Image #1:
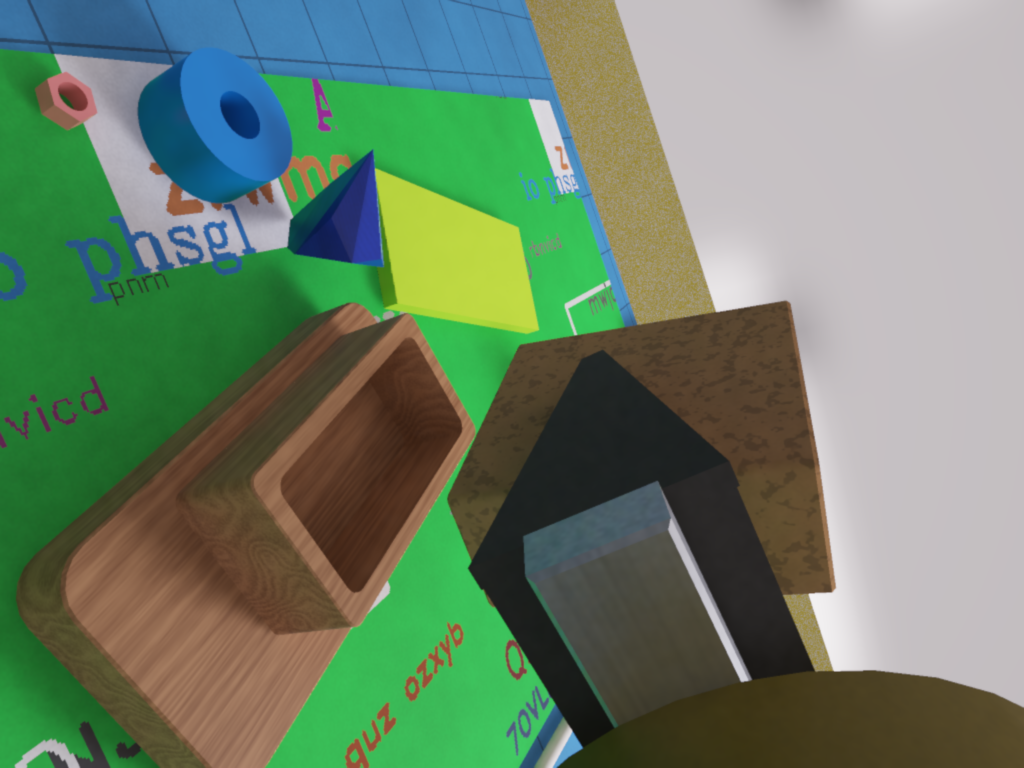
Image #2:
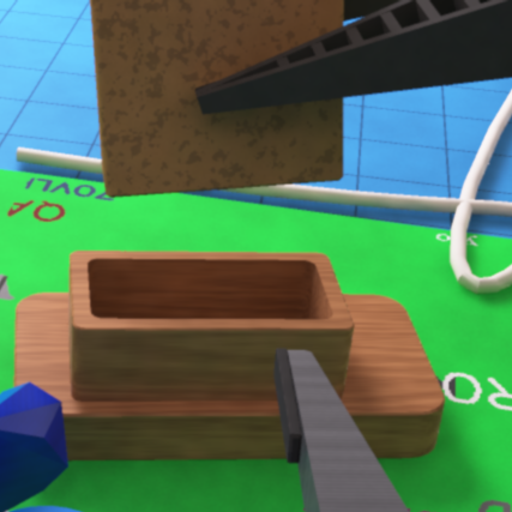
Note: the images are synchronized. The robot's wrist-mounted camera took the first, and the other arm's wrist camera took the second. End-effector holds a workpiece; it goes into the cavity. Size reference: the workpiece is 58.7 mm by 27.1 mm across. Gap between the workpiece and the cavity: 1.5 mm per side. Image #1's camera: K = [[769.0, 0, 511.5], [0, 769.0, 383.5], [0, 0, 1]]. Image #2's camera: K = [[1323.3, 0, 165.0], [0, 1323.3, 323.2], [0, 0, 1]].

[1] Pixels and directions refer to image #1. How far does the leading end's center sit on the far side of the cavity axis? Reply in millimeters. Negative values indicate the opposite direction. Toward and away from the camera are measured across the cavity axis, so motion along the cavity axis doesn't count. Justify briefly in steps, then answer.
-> Image #1: leading end at (505, 461), cavity at (386, 451)
Image #2: leading end at (219, 174), cavity at (207, 288)
Let g be the gap along the axis, d the offset away from image #1's camera, and s the offset downward in image #1
s ≈ 8.1 mm
In image #1 it looks 23.7 mm out along the axis: 0.78 g + 0.63 d - 0.02 s = 23.7
In image #2 it looks 0.5 mm across the axis (right is positive): -0.94 d + 0.35 s = 0.5
Solving: g = 28.6 mm, d = 2.5 mm
Answer: 2.5
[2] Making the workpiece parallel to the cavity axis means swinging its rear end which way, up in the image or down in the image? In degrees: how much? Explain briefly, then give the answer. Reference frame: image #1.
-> Leading end at (505, 461)
50 mm back along its center line: (750, 434)
If it were straight, that would be at (739, 410)
The difference has a component of 27.8 px down in the image
At about 5.44 px/mm, that's 27.8 / 5.44 = 5.1 mm
Its rear end leans asin(5.1 / 50) = 6° that way, so its leading end points up in the image
Answer: up, 6 deg
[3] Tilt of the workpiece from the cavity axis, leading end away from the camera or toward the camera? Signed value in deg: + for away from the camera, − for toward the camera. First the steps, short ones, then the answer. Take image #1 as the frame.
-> If it were straight, the workpiece would be seen about 59° from end-on
It's seen about 69° from end-on
Its rear end leans 69 - 59 = 10° away from the camera, so its leading end points toward the camera
Answer: -10
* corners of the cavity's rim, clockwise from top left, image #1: (410, 332), (465, 427), (356, 599), (274, 485)
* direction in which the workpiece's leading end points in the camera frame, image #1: [-0.93, 0.14, 0.34]
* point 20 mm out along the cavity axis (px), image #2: (213, 219)
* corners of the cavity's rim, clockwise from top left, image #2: (86, 258), (314, 260), (335, 319), (90, 318)
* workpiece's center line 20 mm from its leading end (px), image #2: (216, 96)
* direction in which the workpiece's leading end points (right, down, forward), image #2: [0.05, 0.92, 0.39]
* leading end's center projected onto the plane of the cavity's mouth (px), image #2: (210, 271)
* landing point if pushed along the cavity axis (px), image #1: (400, 484)
